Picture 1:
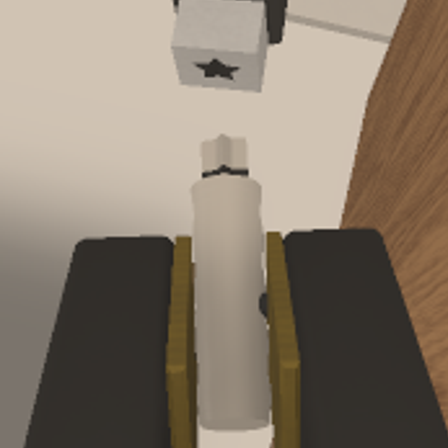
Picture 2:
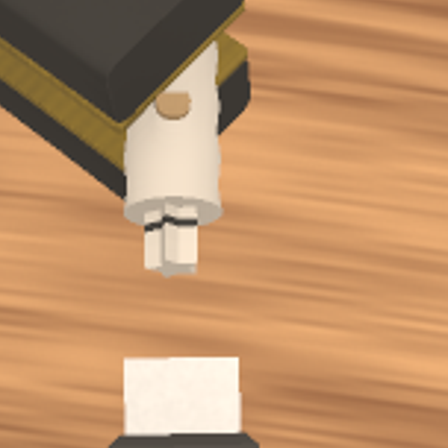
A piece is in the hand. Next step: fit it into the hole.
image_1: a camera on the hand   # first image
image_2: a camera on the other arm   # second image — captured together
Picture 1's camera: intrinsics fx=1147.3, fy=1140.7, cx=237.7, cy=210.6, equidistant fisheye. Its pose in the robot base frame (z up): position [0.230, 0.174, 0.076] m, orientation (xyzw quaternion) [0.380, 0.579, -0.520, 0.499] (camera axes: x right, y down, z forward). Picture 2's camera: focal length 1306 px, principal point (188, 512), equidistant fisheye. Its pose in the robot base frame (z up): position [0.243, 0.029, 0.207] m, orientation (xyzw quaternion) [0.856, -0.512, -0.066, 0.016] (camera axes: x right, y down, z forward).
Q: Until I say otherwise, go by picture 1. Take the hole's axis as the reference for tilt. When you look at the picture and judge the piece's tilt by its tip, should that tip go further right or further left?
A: The tip should go further right.
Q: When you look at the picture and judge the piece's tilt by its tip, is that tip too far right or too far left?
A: The tip is too far left.
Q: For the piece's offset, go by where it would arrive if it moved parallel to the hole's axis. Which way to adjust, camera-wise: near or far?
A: Far.
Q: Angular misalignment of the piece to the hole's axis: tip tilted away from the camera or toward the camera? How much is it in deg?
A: 1° away
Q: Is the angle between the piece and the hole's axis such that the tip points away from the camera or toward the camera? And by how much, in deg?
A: 1° away
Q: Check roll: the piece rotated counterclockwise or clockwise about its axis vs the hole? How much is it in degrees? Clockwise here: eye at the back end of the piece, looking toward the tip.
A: 2° counterclockwise
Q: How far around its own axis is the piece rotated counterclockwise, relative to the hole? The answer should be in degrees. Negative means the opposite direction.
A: +2
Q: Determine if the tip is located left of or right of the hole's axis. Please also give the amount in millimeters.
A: 2 mm right
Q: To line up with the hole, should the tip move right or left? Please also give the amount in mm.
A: 2 mm left
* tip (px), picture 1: (224, 142)
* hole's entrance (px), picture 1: (217, 69)
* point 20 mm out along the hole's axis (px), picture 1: (191, 229)
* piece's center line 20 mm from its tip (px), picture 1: (230, 313)
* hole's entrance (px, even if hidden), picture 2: (181, 363)
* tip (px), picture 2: (173, 269)
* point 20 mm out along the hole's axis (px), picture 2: (176, 155)
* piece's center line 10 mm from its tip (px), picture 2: (172, 173)
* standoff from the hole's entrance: 9 mm
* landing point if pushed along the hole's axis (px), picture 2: (175, 366)
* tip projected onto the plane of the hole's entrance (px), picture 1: (235, 69)
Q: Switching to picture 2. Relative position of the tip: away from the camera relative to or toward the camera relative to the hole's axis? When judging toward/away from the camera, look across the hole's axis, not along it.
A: away
